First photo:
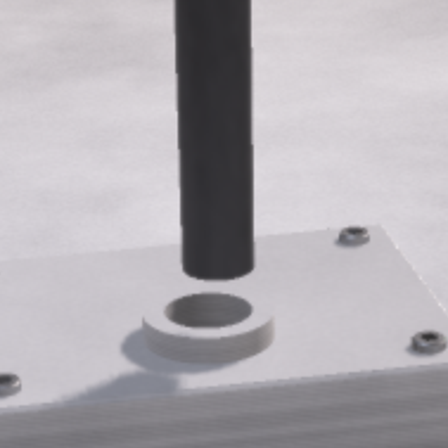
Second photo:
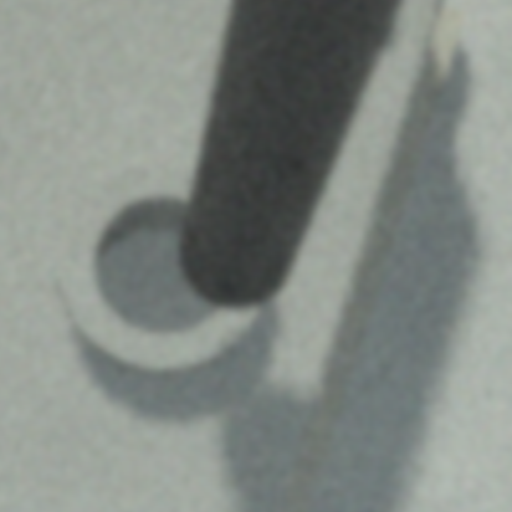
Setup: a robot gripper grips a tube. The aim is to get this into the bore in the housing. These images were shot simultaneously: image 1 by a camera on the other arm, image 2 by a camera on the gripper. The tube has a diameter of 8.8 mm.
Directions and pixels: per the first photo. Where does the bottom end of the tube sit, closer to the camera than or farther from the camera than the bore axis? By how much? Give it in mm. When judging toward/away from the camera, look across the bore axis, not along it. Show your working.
The first photo: tip at x=218, y=267, bore at x=208, y=310
The second photo: tip at x=236, y=253, bore at x=164, y=264
Let g be the gap along the axis, d the offset away from the first photo's camera, and s the offset to the right in the first photo
s ≈ 1.4 mm
In the first photo it looks 5.2 mm out along the axis: 0.91 g + 0.4 d = 5.2
In the second photo it looks 5.2 mm across the axis (right is positive): -0.96 d + 0.29 s = 5.2
Solving: g = 7.9 mm, d = -5.0 mm
Answer: Closer, 5.0 mm
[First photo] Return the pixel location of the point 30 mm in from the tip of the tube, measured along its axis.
x=212, y=24
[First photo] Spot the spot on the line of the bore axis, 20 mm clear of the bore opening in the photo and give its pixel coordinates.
x=204, y=159
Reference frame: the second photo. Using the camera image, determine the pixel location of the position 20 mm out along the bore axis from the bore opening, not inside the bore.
x=177, y=193
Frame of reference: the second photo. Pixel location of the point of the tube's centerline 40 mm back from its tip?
x=290, y=79
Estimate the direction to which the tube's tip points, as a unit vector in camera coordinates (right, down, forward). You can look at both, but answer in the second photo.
[0.00, 0.10, 0.99]
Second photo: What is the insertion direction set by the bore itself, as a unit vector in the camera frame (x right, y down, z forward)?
[0.00, 0.10, 0.99]
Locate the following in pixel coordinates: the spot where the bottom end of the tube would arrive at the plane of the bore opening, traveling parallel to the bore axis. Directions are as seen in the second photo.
x=228, y=279
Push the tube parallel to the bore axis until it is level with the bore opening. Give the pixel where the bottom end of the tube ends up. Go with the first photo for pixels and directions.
x=219, y=326
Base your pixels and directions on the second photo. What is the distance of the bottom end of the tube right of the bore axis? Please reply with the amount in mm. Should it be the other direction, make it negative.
5.1
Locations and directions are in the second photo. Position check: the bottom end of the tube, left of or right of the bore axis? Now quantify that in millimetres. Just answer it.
Right, 5.1 mm
